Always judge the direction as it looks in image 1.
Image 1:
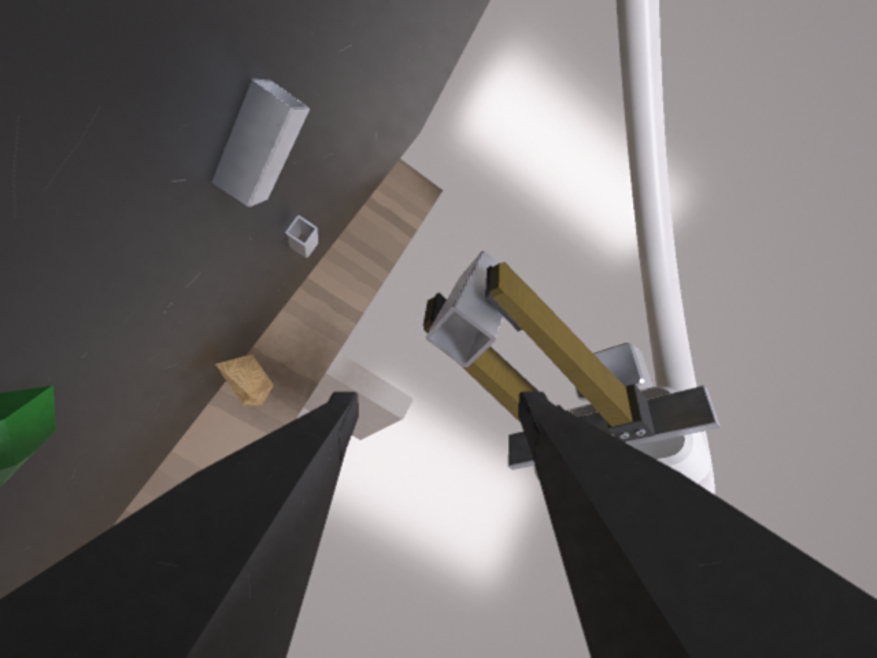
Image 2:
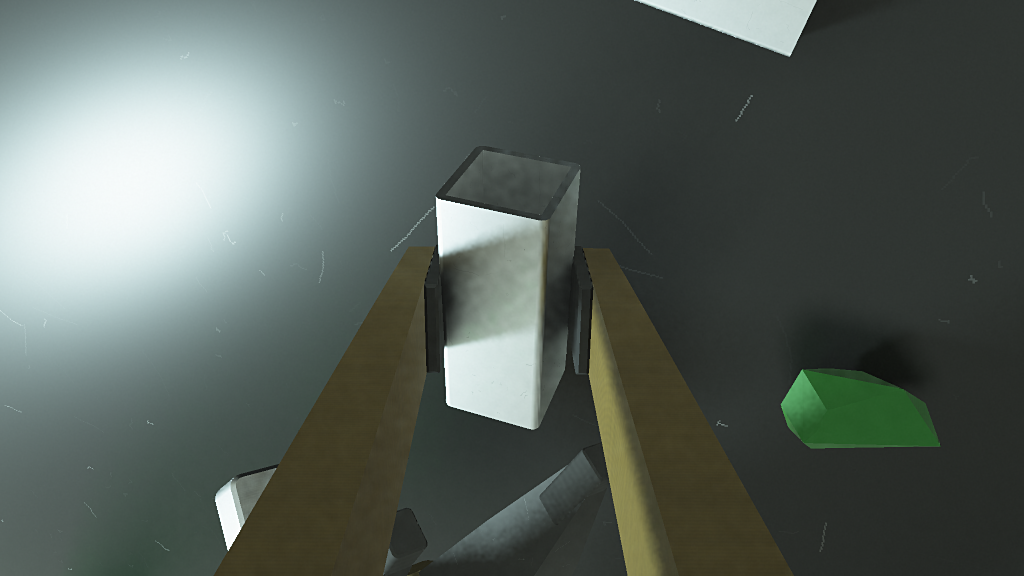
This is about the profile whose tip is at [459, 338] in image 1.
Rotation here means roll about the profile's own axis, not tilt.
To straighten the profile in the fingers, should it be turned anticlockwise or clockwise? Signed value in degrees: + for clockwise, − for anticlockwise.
20
